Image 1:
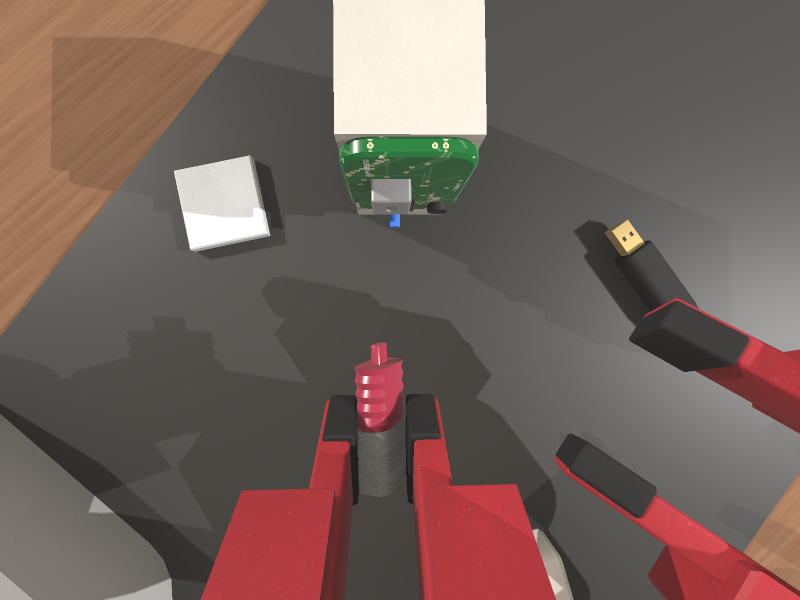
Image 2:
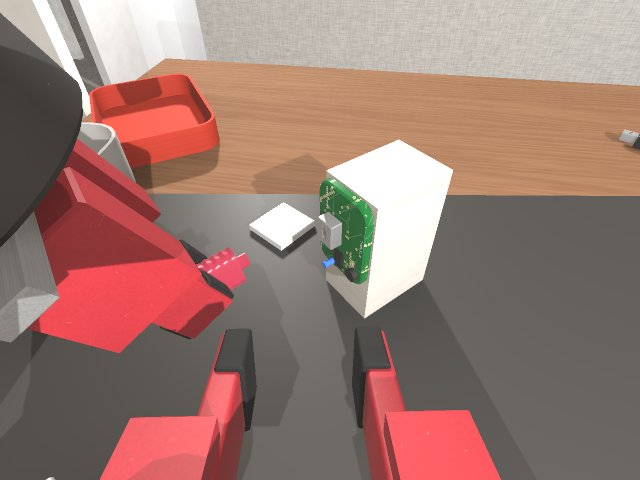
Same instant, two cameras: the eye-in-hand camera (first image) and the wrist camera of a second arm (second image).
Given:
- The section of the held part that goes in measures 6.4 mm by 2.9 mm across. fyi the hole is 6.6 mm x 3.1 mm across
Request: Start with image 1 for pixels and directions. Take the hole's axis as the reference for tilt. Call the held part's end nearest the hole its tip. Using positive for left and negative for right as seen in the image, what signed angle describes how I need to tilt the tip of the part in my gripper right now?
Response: -2°
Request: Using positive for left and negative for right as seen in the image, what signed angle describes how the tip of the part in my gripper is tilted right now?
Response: 2°
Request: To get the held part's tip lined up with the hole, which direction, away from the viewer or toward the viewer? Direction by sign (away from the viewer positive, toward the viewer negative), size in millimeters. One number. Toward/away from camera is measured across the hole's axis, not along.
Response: 4
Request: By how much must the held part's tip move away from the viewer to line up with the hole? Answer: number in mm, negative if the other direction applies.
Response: 4
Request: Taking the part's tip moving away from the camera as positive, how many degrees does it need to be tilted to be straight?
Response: 3°
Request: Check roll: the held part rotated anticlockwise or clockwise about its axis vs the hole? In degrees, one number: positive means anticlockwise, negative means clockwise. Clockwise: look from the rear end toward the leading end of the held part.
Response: 23
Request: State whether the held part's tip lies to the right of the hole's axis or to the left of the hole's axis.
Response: left
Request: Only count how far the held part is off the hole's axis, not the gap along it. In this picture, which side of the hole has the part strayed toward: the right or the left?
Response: It has strayed toward the left.
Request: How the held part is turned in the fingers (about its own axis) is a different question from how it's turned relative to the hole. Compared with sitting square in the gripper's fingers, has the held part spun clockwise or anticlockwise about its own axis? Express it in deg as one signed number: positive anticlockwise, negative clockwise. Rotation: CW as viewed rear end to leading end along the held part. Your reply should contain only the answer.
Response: 23
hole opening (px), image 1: (391, 208)
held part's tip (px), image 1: (378, 344)
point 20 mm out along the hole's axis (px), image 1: (391, 278)
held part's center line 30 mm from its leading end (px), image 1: (382, 453)
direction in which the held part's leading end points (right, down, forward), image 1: [-0.04, -1.00, -0.03]
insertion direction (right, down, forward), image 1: [-0.01, -1.00, 0.02]
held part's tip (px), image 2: (247, 258)
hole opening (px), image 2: (324, 233)
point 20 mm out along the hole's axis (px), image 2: (288, 252)
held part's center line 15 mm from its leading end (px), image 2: (215, 276)
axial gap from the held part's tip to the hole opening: 38 mm
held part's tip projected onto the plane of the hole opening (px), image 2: (319, 222)
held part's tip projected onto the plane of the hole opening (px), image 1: (377, 205)
